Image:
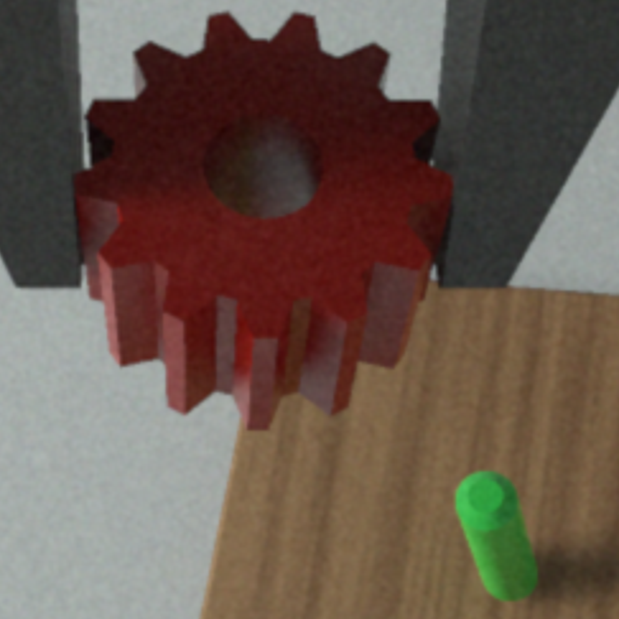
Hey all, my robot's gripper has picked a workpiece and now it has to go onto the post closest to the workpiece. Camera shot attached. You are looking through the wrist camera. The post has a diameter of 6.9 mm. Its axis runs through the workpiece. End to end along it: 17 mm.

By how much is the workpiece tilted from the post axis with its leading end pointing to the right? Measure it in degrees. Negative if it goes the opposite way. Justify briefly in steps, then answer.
Leading end at x=256, y=272
10 mm back along its center line: x=260, y=212
If it were straight, that would be at x=227, y=214
The difference has a component of 31.3 px to the right
At about 13.55 px/mm, that's 31.3 / 13.55 = 2.3 mm
Its rear end leans asin(2.3 / 10) = 13° that way, so its leading end points to the left
Final answer: -13
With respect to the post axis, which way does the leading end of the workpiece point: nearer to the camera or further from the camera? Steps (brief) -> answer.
Leading end at x=256, y=272
10 mm back along its center line: x=260, y=212
If it were straight, that would be at x=227, y=214
The difference has a component of 8.8 px nearer to the camera
At about 11.66 px/mm, that's 8.8 / 11.66 = 0.8 mm
Its rear end leans asin(0.8 / 10) = 5° that way, so its leading end points further from the camera
Final answer: Further
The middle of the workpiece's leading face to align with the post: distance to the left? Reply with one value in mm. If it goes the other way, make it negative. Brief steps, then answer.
Leading end at x=256, y=272, post at x=485, y=496
Gap along the axis ≈ 65.3 mm
Pushed straight on, it lands at x=382, y=526
Its miss has a component of 106.7 px to the left
Scale that way ≈ 9.06 px/mm
Offset = 106.7 / 9.06 = 11.8 mm
Final answer: -11.8
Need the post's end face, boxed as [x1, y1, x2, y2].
[467, 479, 502, 512]
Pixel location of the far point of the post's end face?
x=478, y=480
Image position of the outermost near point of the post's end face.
x=491, y=511
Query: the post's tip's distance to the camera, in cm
19.6 cm
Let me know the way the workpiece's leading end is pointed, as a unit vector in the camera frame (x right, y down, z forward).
[0.00, 0.46, 0.89]
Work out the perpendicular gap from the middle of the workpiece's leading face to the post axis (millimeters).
11.8 mm
